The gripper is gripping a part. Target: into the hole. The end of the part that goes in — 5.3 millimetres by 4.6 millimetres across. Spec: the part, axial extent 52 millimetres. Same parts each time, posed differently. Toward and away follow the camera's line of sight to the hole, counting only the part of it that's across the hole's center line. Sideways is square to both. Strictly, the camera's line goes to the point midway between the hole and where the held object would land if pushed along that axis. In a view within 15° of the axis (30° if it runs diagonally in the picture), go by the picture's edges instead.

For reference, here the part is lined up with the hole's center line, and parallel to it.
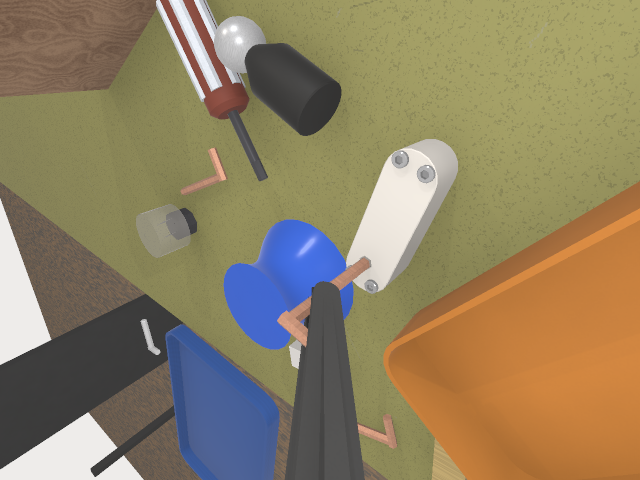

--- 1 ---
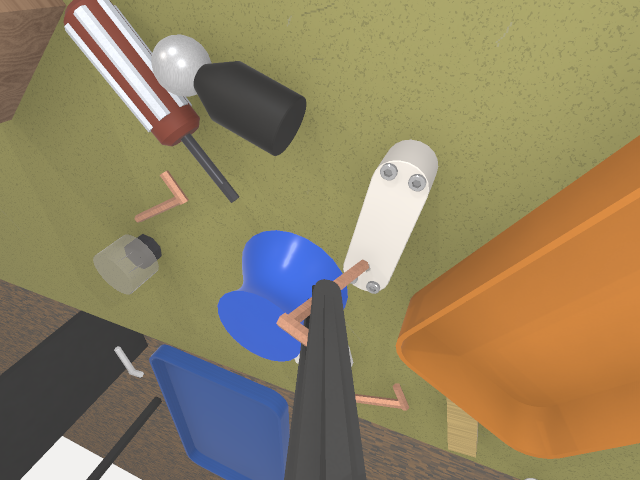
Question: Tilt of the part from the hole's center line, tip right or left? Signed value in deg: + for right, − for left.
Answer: 17
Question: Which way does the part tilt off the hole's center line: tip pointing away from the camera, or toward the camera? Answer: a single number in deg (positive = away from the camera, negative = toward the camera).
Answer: 4
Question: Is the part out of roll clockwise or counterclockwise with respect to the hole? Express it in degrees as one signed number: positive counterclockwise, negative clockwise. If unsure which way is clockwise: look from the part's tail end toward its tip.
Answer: 6
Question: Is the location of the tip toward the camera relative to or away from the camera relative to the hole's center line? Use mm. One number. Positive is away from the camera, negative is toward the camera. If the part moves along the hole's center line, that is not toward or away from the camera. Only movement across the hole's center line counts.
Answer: -3.8
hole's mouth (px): (363, 267)

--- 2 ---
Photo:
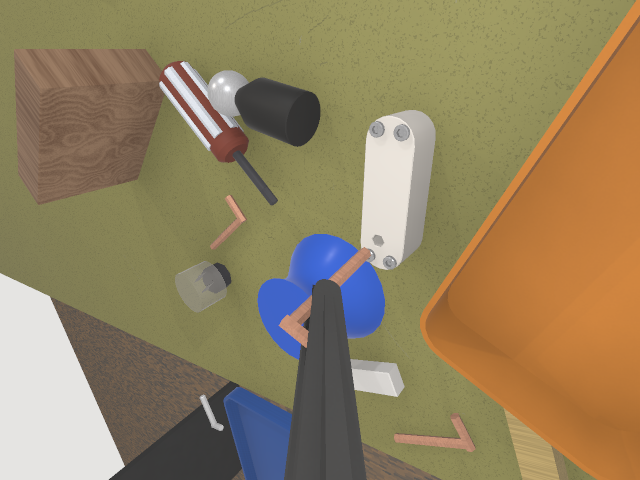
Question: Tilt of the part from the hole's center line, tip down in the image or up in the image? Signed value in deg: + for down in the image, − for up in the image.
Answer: -6
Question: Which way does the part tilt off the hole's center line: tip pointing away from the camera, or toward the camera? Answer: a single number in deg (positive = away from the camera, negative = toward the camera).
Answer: -6
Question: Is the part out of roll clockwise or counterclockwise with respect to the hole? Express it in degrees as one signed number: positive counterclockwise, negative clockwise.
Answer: -19
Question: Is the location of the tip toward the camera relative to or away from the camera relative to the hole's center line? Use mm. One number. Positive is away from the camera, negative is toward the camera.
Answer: -0.9
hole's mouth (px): (377, 241)
